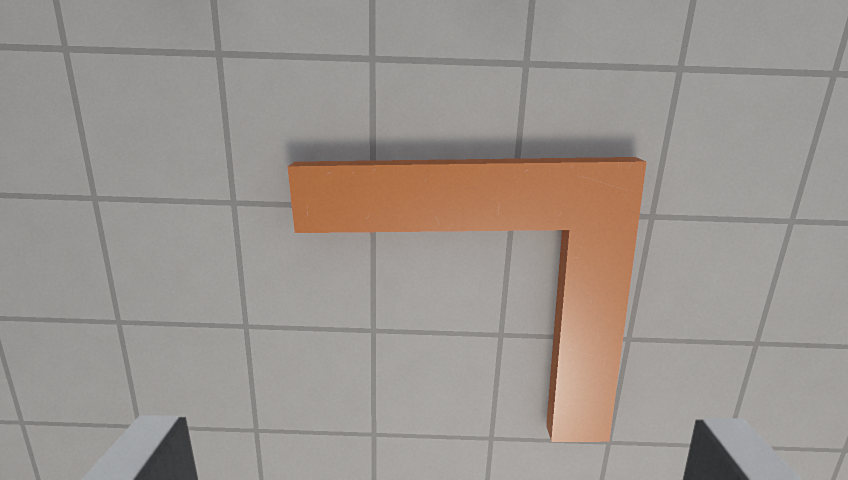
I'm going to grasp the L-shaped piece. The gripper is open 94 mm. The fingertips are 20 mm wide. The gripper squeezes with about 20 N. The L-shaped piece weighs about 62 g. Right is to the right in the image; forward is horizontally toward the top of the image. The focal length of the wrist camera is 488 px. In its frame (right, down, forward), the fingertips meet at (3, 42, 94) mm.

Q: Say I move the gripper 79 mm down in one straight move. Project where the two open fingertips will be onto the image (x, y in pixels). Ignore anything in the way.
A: (299, 286) and (571, 287)

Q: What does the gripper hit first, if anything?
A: Nothing

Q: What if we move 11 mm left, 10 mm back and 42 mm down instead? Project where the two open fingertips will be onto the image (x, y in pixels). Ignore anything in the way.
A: (230, 374) and (565, 376)

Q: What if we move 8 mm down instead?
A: (213, 428) and (665, 431)
